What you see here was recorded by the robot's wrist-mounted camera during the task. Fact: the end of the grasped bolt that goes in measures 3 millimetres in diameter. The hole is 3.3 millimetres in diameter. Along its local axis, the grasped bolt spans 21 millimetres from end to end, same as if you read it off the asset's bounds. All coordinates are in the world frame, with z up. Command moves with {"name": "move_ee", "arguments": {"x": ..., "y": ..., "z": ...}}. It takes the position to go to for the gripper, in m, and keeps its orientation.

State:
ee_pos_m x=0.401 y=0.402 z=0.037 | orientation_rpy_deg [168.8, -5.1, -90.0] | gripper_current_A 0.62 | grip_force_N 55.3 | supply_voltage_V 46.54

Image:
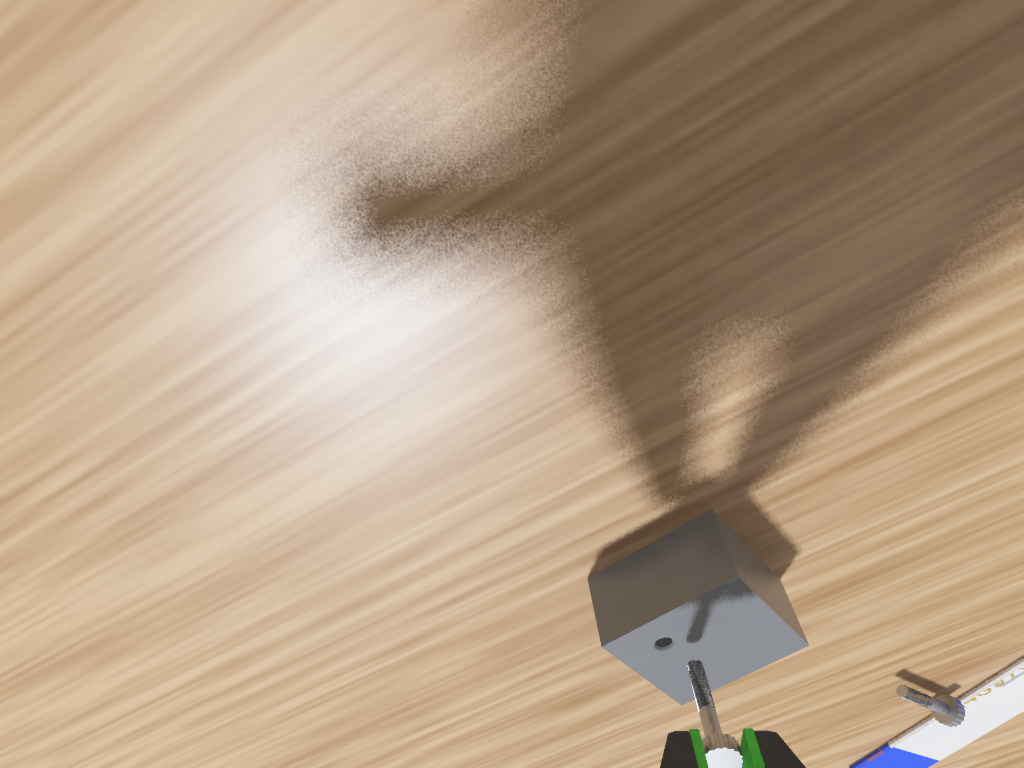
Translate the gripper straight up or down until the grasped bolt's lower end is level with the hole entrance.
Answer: {"name": "move_ee", "arguments": {"x": 0.401, "y": 0.402, "z": 0.033}}
